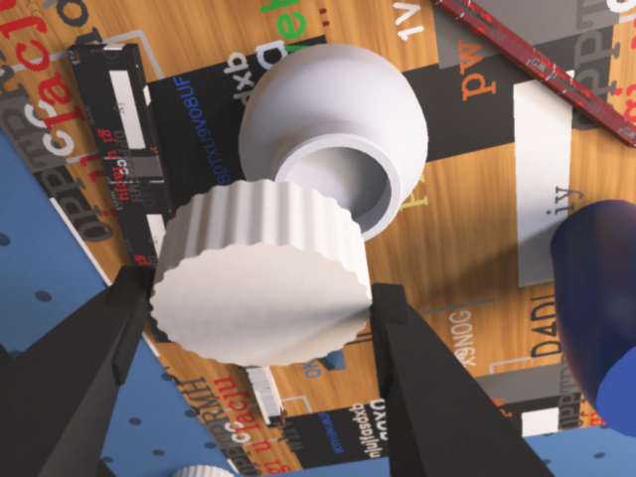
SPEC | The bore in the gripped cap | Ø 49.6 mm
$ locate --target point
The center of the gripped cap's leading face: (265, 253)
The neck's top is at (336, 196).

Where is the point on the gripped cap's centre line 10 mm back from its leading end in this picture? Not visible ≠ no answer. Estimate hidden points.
(264, 282)

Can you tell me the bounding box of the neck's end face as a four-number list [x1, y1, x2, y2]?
[272, 137, 400, 246]

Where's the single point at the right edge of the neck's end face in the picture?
(400, 197)

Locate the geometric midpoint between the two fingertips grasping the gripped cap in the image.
(264, 286)

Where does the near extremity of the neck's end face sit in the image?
(339, 137)

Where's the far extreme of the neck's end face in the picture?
(334, 246)

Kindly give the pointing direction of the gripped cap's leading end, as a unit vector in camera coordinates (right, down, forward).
[-0.05, -0.74, 0.67]

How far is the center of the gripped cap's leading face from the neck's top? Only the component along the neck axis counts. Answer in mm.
47.1 mm

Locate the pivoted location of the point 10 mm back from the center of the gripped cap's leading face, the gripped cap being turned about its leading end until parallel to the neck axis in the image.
(262, 277)

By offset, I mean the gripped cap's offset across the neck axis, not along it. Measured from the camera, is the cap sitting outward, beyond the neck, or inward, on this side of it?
Inward

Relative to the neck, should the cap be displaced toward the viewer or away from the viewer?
Away from the viewer

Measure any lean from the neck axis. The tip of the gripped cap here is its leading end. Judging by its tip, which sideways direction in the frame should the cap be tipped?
Right

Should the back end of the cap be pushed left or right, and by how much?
Left, 2°

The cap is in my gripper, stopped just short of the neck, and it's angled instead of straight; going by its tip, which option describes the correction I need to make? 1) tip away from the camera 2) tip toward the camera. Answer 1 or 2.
1

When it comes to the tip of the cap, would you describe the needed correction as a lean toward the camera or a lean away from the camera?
Away
